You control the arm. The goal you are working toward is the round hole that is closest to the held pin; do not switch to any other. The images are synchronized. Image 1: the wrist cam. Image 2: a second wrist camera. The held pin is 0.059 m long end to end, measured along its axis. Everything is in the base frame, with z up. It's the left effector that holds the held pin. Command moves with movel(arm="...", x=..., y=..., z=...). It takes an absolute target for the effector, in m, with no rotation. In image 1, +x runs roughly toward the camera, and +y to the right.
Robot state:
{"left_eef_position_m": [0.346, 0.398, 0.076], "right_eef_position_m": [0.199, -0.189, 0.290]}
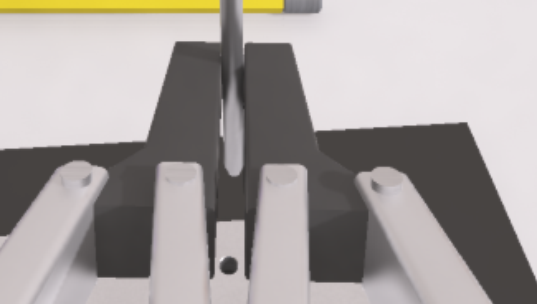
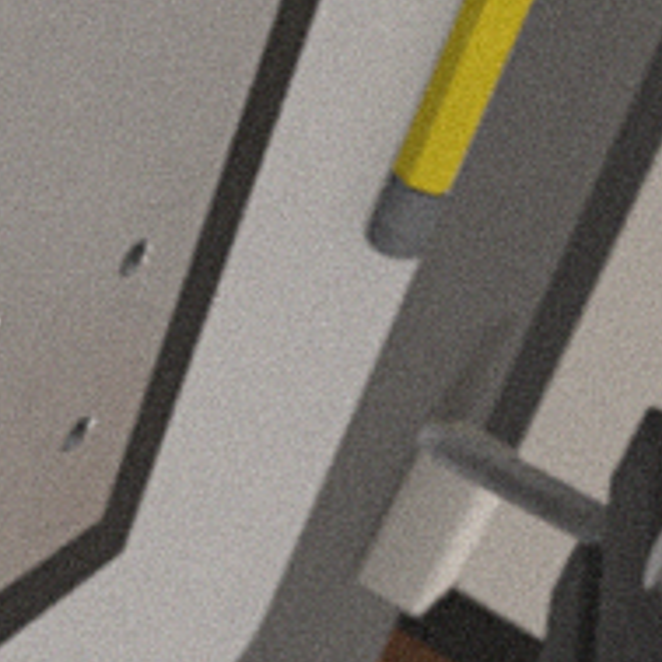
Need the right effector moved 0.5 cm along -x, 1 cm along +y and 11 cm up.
movel(arm="right", x=0.194, y=-0.179, z=0.400)
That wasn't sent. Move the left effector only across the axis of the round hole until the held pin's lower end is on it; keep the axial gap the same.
movel(arm="left", x=0.347, y=0.397, z=0.076)
